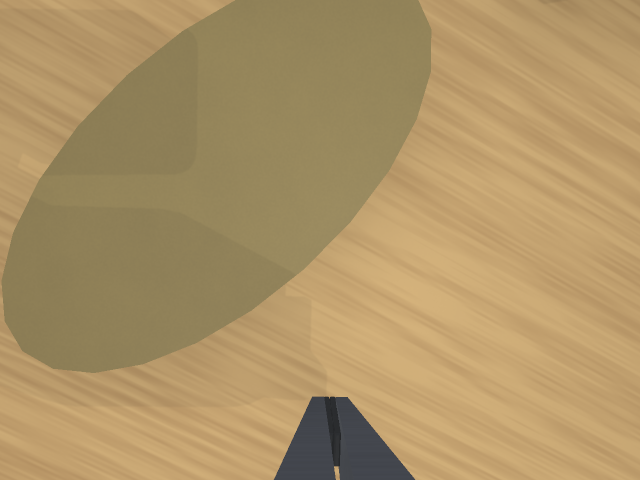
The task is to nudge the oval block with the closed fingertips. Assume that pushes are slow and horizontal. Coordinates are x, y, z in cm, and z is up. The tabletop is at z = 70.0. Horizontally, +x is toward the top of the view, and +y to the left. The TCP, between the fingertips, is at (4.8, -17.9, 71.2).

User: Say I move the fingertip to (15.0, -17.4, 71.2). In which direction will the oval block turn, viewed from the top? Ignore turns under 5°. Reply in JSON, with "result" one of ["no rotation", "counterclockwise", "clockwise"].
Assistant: {"result": "counterclockwise"}

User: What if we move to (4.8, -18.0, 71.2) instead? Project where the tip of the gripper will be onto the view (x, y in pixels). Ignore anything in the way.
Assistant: (330, 410)
